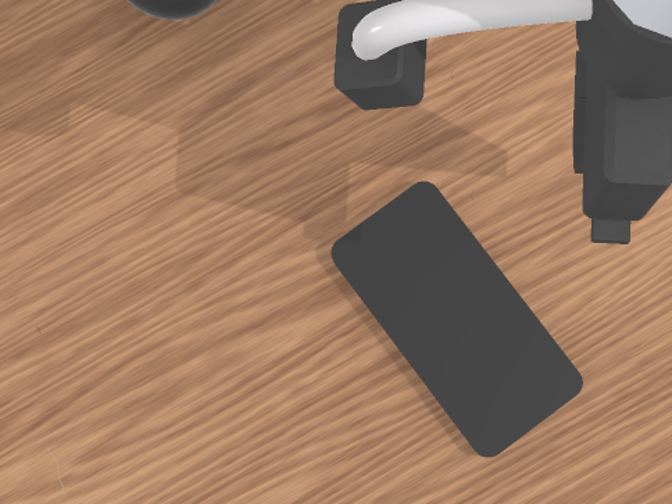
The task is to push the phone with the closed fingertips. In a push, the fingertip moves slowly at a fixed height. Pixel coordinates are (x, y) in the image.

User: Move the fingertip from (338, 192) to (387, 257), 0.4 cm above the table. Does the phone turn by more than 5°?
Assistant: No
